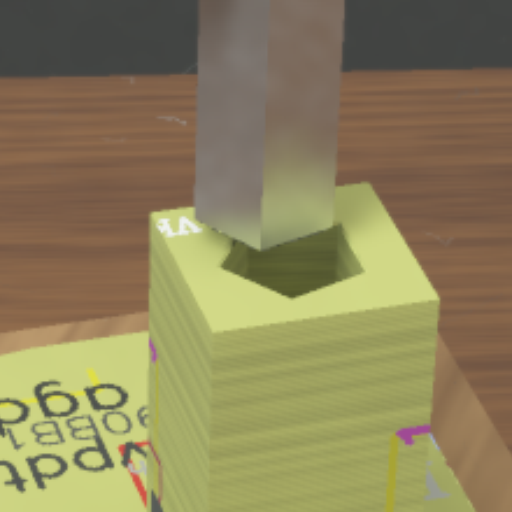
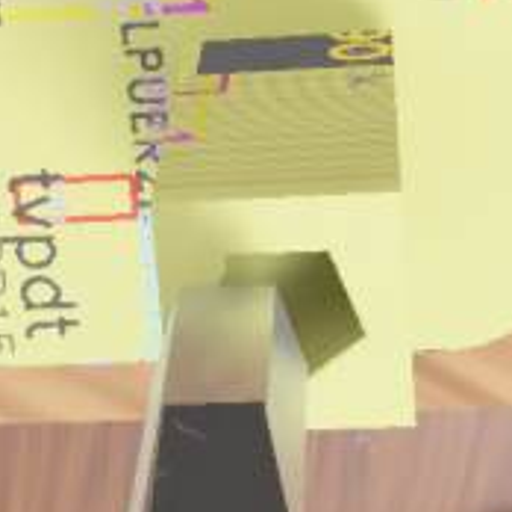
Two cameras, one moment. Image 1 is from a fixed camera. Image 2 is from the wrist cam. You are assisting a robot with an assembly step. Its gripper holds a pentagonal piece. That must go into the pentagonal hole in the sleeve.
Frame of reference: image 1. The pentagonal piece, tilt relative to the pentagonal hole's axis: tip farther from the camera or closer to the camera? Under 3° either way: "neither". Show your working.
If it were straight, the pentagonal piece would be seen about 58° from end-on
It's seen about 58° from end-on
Its back end leans 58 - 58 = 0°
Answer: neither

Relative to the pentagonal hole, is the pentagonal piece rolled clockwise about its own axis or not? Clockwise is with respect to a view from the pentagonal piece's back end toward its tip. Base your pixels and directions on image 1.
Yes

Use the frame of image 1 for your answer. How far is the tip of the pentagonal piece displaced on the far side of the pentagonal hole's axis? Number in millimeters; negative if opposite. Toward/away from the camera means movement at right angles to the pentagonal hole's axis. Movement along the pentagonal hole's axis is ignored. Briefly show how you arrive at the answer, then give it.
Image 1: tip at (264, 218), pentagonal hole at (292, 255)
Image 2: tip at (230, 340), pentagonal hole at (283, 316)
Let g be the gap along the axis, d the offset away from image 1's camera, and s the offset to the right in image 1
s ≈ -2.6 mm
In image 1 it looks 3.1 mm out along the axis: 0.84 g + 0.54 d = 3.1
In image 2 it looks -4.1 mm across the axis (right is positive): -0.98 d + 0.19 s = -4.1
Solving: g = 1.3 mm, d = 3.7 mm
Answer: 3.7
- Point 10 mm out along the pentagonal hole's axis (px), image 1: (297, 155)
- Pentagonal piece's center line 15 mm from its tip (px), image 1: (270, 68)
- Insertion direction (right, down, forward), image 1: [-0.01, 0.74, 0.67]
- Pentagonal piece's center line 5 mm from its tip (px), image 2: (227, 370)
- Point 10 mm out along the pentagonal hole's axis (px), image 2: (280, 376)
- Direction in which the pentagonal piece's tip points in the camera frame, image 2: [0.13, -0.32, 0.94]
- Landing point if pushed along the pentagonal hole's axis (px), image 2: (231, 333)
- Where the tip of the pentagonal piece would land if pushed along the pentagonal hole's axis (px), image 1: (264, 231)
